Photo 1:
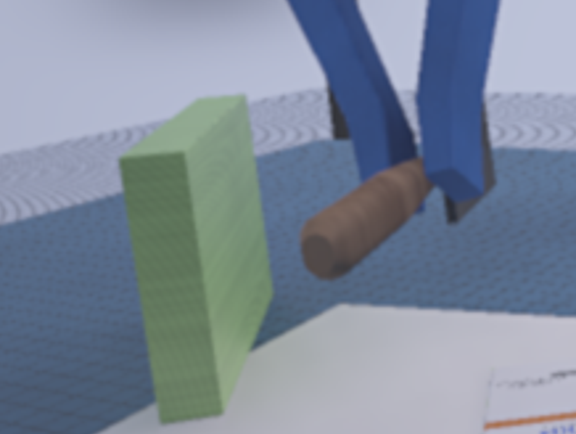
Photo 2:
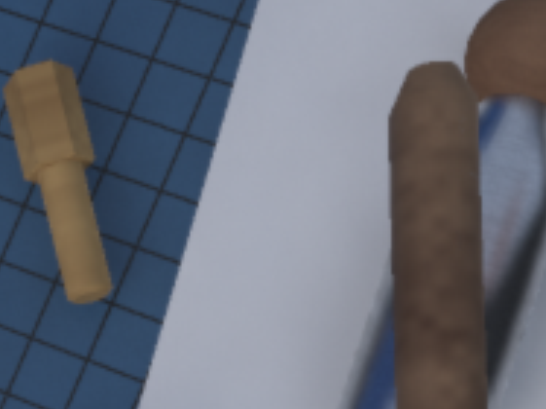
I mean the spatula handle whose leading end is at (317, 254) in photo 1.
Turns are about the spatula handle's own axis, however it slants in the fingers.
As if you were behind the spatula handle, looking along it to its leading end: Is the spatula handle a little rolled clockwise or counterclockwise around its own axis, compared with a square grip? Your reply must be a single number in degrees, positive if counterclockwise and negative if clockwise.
10
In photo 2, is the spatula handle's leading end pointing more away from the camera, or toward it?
Away
